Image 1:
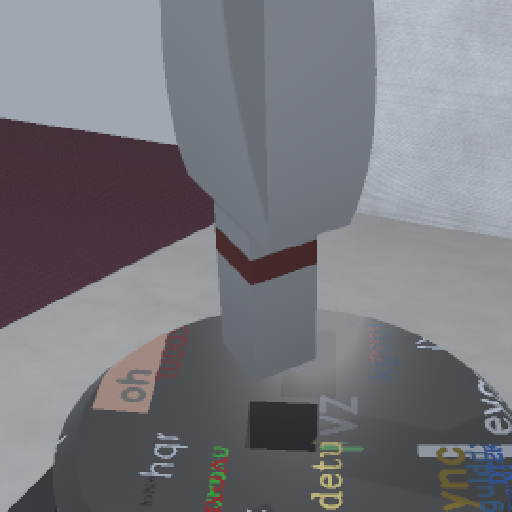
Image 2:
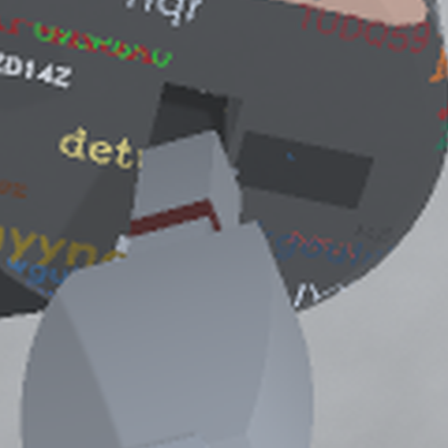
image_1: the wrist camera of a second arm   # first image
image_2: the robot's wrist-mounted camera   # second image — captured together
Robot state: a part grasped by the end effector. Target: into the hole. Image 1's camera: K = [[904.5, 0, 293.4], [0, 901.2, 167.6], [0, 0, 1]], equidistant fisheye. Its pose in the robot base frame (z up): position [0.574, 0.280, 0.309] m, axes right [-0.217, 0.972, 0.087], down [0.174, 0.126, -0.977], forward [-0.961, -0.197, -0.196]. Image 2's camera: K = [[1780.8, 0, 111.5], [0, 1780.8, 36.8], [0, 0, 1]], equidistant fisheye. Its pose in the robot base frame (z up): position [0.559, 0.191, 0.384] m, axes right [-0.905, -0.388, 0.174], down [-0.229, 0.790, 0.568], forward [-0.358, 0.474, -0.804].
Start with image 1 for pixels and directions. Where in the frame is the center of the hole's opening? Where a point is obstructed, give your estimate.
(282, 425)

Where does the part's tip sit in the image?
(268, 352)

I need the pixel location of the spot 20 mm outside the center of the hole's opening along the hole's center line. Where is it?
(286, 251)

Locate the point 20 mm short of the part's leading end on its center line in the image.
(263, 155)

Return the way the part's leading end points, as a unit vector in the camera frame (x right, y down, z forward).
[0.01, 0.89, 0.47]

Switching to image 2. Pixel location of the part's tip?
(191, 169)

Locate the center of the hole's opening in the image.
(194, 123)

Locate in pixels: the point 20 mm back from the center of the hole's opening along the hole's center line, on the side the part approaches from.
(184, 263)

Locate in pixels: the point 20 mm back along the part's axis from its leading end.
(177, 317)

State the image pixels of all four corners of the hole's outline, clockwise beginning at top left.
(164, 81), (243, 99), (224, 164), (147, 148)

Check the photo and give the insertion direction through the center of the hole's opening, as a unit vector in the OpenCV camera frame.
[0.08, -0.48, 0.87]

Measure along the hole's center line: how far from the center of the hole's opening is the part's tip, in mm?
9.2 mm

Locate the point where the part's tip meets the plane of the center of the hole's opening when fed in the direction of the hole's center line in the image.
(196, 110)

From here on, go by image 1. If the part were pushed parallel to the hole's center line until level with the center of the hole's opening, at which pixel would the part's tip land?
(267, 426)

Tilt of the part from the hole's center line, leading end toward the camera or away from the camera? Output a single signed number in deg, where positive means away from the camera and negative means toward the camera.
1

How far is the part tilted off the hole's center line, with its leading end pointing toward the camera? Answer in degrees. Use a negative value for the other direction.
-1

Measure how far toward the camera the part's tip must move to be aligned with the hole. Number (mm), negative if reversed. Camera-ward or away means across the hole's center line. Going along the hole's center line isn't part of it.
-0.1

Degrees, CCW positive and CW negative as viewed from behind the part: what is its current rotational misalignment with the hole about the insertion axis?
33°

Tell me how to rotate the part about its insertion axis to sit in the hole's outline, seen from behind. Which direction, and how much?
Clockwise, 33 degrees

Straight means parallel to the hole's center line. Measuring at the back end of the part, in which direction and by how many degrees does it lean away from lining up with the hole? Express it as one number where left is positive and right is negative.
+2°

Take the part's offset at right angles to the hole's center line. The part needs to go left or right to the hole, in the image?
Right

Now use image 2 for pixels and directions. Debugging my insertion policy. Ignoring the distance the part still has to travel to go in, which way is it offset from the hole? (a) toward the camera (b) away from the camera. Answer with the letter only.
a

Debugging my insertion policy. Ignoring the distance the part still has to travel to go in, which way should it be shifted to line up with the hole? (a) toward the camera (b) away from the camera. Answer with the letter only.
b
